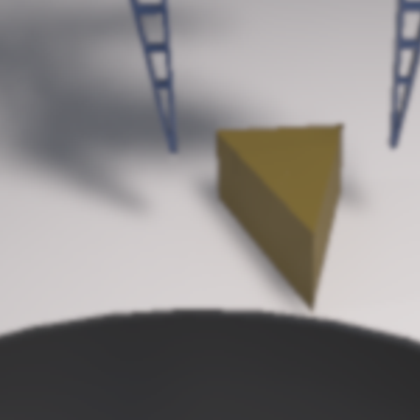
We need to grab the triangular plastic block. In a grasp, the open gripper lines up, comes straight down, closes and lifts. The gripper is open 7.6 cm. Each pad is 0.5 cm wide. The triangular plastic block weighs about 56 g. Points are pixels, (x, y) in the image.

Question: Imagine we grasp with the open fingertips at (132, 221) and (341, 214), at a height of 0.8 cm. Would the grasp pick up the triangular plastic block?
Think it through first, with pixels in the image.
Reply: Way in: clear.
The fingers overlap it by 2.1 cm from their tips.
Width at the pads: 3.1 cm
Once gripped, the pads press on it about 15° from head-on.
Weight: about 56 g
Center of mass: (289, 194), 0.5 cm horizontally from the middle of where it's gripped
The pads can hold that.
Answer: Yes.
